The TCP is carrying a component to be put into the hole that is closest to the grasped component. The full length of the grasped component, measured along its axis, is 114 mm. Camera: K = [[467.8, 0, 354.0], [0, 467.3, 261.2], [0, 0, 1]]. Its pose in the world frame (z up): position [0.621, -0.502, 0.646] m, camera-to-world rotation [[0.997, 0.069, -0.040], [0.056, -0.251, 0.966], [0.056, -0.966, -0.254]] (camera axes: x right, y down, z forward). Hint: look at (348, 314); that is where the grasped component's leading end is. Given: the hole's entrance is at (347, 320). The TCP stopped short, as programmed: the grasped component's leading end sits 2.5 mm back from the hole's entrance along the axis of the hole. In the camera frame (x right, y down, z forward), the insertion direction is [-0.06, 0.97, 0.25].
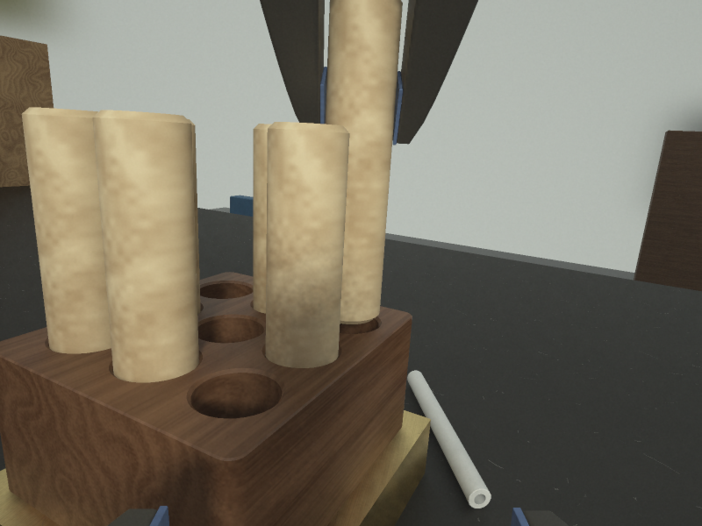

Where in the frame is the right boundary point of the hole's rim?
(378, 322)
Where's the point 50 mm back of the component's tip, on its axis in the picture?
(355, 187)
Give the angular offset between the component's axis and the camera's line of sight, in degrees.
69°
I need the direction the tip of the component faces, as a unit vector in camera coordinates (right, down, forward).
[-0.06, 0.97, 0.25]
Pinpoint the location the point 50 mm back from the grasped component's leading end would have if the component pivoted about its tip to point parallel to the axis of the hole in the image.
(355, 187)
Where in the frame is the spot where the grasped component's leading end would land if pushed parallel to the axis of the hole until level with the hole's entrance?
(348, 320)
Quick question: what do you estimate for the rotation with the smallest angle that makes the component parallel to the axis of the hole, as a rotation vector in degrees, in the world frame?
[0, 0, 0]
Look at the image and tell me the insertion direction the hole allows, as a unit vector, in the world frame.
[0.00, 0.00, -1.00]
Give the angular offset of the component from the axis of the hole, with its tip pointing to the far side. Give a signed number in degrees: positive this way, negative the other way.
0
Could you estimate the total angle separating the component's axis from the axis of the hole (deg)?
0°
